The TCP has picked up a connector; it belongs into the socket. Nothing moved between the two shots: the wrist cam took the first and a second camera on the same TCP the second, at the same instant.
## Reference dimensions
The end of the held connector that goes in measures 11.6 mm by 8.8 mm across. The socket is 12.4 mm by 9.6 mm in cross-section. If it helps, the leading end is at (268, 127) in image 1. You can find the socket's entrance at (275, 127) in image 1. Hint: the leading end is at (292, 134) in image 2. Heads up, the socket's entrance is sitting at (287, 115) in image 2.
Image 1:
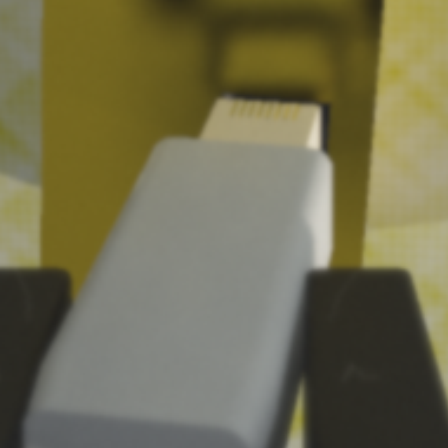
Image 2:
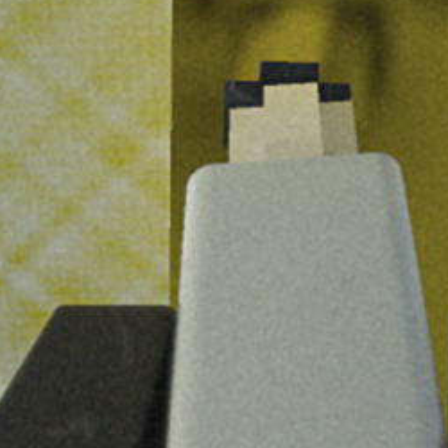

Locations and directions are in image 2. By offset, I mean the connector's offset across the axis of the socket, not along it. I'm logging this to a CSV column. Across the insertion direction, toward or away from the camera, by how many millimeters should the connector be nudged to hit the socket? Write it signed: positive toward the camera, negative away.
0.9
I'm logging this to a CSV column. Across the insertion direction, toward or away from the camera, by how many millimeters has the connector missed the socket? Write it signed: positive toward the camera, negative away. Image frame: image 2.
-0.9
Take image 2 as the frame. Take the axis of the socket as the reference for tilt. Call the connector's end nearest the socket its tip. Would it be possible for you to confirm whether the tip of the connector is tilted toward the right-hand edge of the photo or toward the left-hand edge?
It is tilted toward the left-hand edge.
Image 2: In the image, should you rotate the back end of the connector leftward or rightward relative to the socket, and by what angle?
Leftward, 4°
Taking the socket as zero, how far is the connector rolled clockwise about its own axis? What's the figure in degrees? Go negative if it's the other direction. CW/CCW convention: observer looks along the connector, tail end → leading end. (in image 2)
-4
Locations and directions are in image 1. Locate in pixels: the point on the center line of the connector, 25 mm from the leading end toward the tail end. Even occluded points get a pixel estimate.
(222, 255)
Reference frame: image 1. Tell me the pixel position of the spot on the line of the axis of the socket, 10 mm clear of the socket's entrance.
(265, 173)
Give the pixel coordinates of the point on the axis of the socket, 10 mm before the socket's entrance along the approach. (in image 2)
(282, 170)
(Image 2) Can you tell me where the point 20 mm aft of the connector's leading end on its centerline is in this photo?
(298, 256)
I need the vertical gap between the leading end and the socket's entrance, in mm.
1.9
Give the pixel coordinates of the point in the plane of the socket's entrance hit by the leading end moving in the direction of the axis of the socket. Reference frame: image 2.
(293, 124)
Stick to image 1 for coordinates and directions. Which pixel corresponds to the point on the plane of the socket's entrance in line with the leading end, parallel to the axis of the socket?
(270, 119)
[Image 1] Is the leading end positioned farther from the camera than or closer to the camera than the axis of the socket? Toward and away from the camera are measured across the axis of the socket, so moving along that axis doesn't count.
Closer
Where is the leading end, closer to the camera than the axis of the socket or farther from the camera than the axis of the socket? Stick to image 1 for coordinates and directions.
Closer
